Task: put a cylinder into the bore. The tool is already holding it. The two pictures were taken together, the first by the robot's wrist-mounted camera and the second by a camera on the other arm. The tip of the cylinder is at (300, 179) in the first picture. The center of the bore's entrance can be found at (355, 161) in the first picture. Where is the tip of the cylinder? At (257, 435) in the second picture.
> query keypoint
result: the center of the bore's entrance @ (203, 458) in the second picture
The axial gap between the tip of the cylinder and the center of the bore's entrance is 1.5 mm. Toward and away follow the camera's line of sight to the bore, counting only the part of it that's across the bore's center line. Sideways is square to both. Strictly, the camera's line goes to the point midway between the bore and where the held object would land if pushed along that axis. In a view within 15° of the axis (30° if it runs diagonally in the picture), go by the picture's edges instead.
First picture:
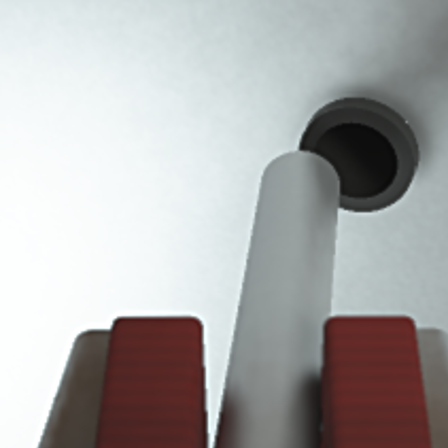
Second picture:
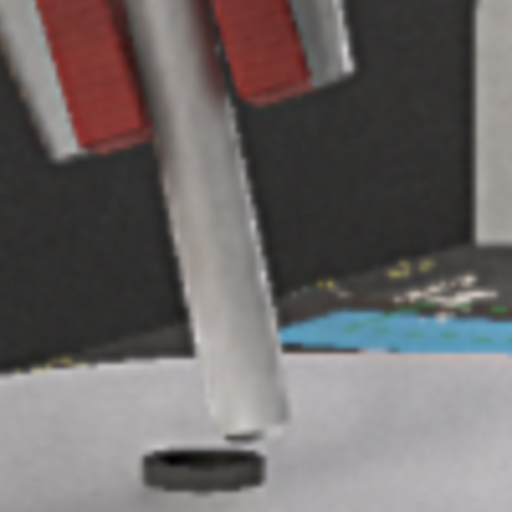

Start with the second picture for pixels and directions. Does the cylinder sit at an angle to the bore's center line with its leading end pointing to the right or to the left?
right
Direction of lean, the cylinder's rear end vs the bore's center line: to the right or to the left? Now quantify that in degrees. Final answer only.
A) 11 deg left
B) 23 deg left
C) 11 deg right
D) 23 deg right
A
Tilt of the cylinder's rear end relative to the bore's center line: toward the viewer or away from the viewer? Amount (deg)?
away, 1 deg
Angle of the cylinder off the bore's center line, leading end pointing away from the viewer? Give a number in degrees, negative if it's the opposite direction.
-1
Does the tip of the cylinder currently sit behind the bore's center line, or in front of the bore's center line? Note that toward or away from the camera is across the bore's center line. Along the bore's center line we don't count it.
behind
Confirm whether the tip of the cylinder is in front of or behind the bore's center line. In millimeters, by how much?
behind, 1.4 mm
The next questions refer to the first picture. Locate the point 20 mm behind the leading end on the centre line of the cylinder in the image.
(281, 332)
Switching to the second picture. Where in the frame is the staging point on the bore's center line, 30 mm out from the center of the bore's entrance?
(200, 73)
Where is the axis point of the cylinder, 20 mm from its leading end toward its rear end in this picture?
(205, 186)
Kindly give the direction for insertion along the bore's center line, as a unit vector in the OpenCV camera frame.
[0.02, 0.99, 0.16]
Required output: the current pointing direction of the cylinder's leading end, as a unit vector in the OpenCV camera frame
[0.21, 0.97, 0.12]
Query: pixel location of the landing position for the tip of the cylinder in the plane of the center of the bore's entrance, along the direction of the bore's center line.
(257, 455)
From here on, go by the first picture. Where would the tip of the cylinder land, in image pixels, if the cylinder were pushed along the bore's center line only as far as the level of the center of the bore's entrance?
(305, 170)
